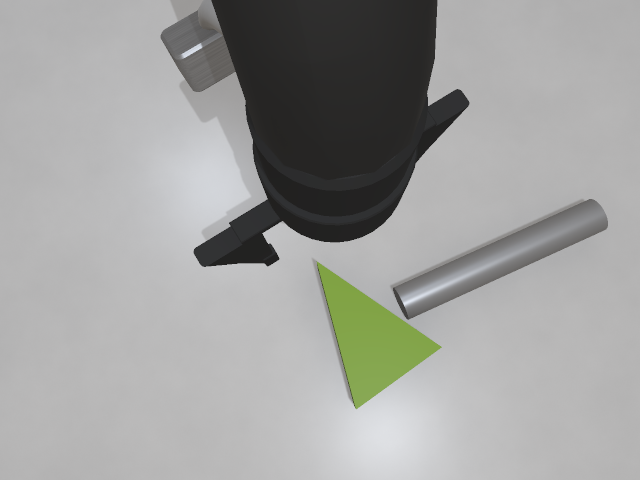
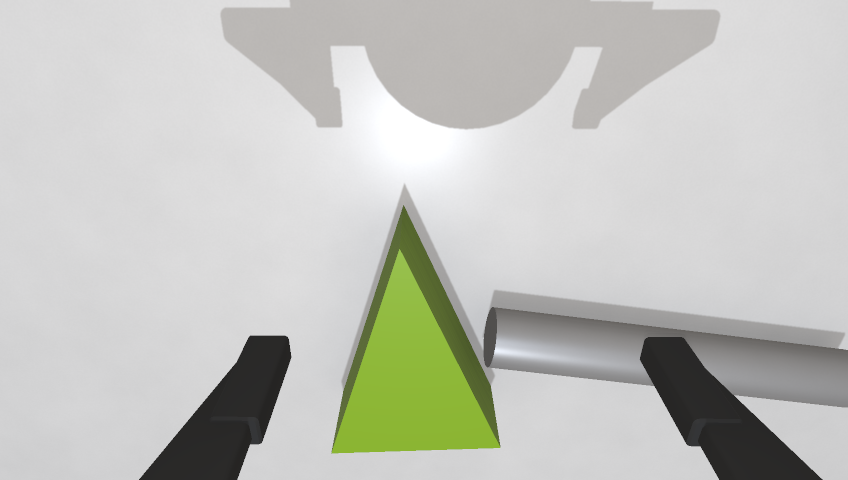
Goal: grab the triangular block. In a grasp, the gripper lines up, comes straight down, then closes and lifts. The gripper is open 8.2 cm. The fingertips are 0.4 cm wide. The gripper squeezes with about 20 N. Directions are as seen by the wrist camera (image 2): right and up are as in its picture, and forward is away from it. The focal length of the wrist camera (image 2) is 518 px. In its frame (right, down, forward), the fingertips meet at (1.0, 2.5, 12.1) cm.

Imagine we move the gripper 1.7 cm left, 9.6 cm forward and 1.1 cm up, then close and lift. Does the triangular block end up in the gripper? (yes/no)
yes
